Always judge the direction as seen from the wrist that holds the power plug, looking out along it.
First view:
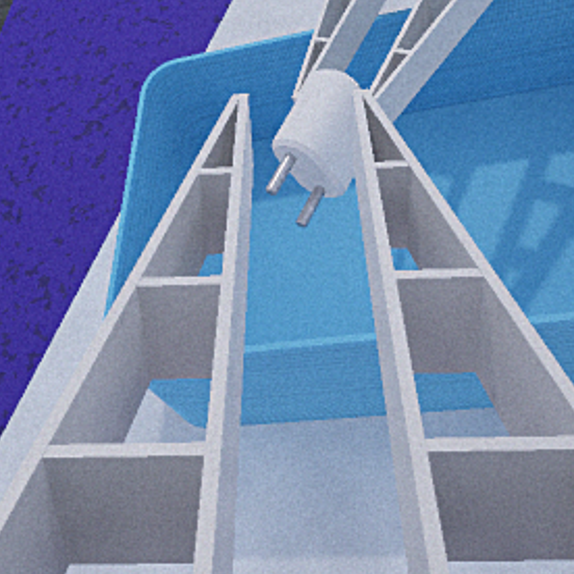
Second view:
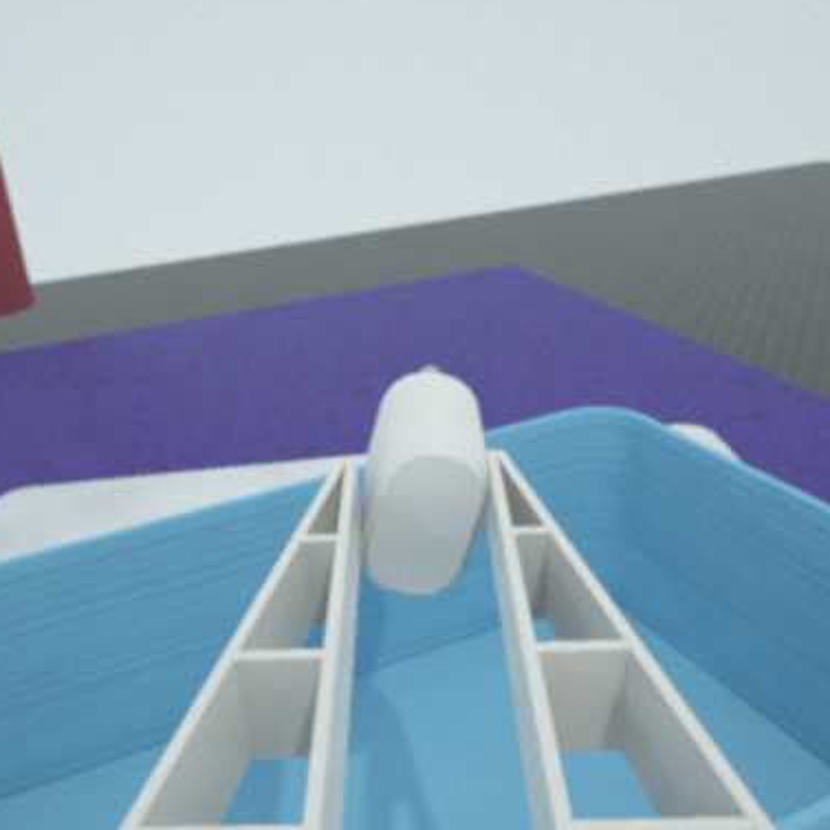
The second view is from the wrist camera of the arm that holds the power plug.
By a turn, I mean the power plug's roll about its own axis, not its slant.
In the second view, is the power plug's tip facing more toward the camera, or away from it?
away
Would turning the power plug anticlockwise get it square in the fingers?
yes
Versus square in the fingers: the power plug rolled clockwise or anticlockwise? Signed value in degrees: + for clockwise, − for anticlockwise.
17.2
